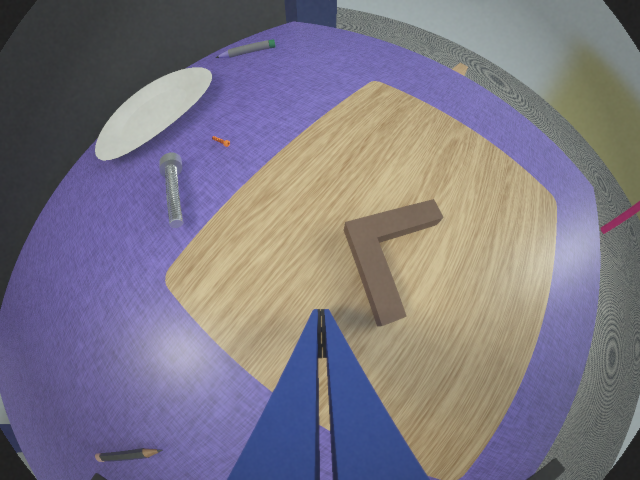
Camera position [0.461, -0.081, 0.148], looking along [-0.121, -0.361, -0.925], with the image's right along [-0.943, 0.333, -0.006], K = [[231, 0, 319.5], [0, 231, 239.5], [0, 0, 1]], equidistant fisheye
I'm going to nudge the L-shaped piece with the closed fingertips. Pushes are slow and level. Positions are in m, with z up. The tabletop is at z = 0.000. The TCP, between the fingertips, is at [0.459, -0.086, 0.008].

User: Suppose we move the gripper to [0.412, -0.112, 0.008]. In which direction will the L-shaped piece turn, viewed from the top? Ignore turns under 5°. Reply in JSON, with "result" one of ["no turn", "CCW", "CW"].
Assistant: {"result": "no turn"}
